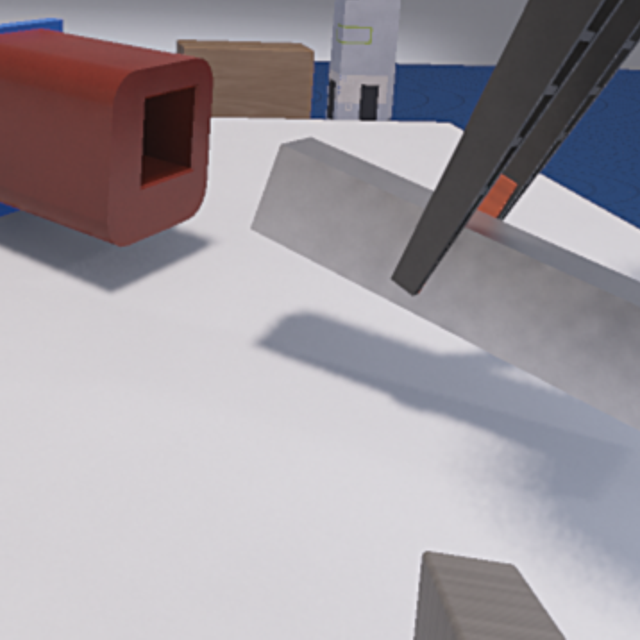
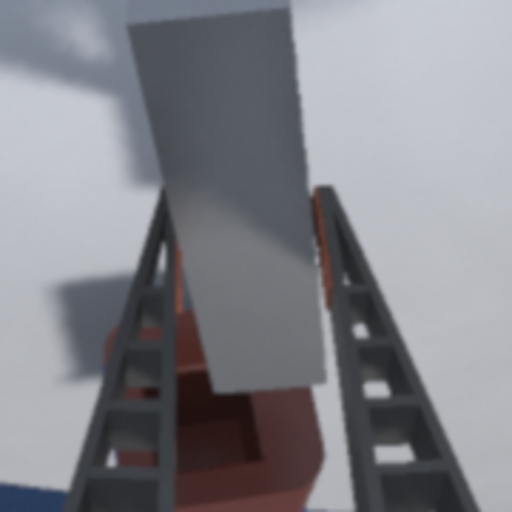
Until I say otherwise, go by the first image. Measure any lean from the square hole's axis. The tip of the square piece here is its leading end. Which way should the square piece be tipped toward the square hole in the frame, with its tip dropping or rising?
dropping
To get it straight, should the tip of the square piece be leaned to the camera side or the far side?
Lean it 11° to the far side.
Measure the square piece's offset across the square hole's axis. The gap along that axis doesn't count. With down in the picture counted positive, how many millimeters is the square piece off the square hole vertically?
3.7 mm
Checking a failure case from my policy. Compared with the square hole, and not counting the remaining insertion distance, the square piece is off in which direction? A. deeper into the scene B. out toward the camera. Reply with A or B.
B
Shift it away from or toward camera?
Away
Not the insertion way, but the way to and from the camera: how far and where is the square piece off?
11.0 mm too close to the camera
